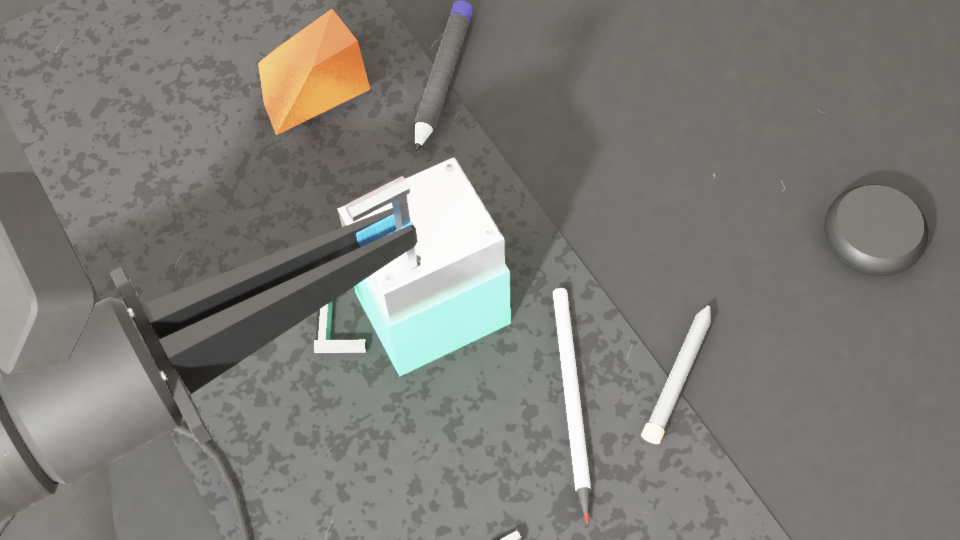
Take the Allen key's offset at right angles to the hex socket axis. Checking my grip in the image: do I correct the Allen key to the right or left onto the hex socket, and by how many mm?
Right, 1.7 mm
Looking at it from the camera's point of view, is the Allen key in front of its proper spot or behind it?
front
